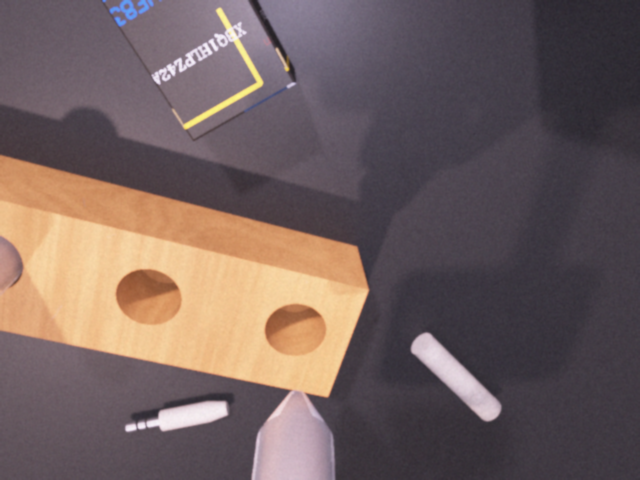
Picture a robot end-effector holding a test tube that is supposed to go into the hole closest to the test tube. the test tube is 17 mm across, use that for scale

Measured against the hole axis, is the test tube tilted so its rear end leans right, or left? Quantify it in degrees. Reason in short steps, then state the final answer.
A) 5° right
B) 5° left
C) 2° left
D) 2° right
Leading end at [297, 396]
20 mm back along its center line: [294, 458]
If it were straight, that would be at [298, 458]
The difference has a component of 3.9 px left
At about 4.66 px/mm, that's 3.9 / 4.66 = 0.8 mm
Its rear end leans asin(0.8 / 20) = 2° that way, so its leading end points right
Final answer: C
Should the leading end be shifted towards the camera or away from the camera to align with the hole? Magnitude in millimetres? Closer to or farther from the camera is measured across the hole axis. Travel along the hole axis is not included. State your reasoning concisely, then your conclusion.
Leading end at [297, 396], hole at [295, 330]
Gap along the axis ≈ 30.8 mm
Pushed straight in, it lands at [295, 328]
Its miss has a component of 2.3 px towards the camera
Scale that way ≈ 2.84 px/mm
Offset = 2.3 / 2.84 = 0.8 mm
Final answer: 0.8 mm away
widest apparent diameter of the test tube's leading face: 17 px
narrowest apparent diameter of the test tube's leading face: 14 px
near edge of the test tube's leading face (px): [297, 389]
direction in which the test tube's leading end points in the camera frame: [-0.02, -0.41, 0.91]
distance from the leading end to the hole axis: 0.8 mm
